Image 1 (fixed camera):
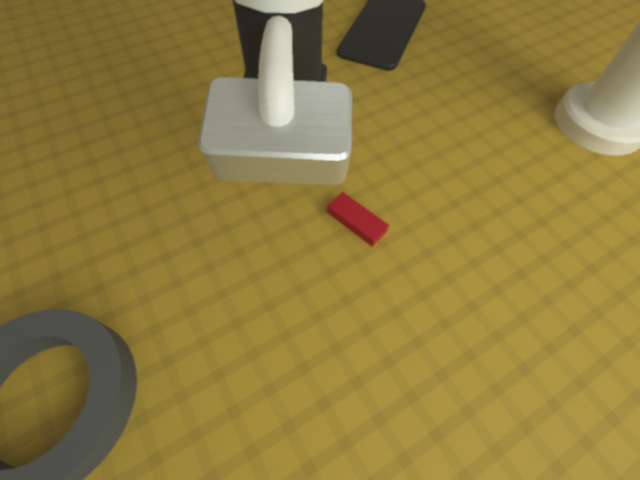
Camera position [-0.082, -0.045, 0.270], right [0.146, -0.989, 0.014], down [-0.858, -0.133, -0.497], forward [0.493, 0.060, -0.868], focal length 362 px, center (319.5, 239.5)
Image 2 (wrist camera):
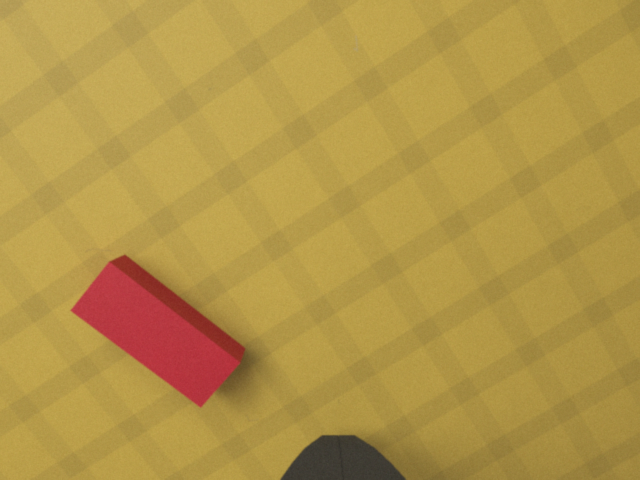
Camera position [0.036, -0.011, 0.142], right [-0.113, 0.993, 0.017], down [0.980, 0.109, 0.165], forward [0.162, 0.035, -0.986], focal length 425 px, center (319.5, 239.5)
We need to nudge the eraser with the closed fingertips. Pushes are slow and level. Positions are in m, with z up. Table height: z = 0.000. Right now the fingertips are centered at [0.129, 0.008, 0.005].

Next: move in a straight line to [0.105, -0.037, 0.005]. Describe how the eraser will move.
It slides along with almost no turn.
